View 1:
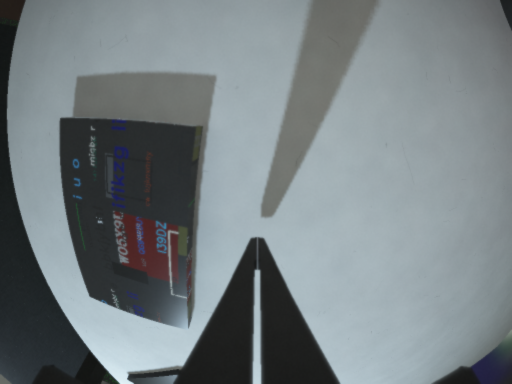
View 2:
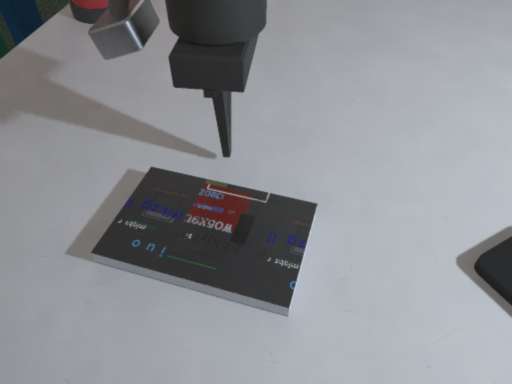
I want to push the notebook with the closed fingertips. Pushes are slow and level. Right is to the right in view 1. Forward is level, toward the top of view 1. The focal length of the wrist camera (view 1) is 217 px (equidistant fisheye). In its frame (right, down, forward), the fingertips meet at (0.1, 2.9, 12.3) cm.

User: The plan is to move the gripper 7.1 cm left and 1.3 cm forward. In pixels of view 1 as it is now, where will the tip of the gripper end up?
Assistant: (141, 219)

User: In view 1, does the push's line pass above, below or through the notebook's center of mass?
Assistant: Above it

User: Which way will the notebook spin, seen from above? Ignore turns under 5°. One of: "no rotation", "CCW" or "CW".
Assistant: CCW

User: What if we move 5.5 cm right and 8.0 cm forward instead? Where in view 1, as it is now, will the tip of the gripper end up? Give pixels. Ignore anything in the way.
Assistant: (362, 101)
